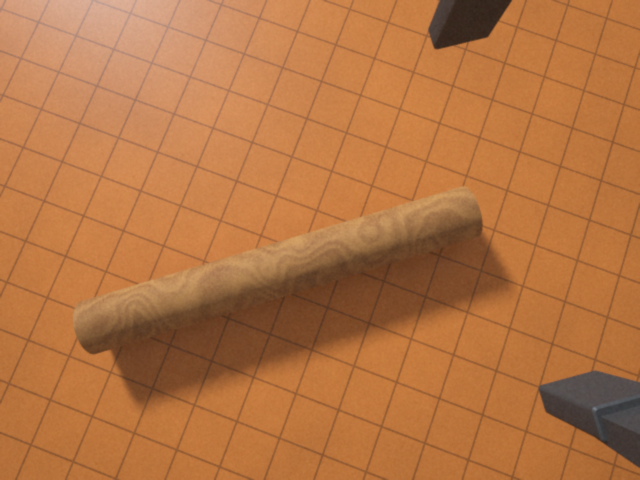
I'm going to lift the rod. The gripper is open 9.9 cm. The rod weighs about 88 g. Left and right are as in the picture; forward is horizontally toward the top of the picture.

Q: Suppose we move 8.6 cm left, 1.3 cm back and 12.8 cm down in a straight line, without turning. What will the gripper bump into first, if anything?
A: Nothing
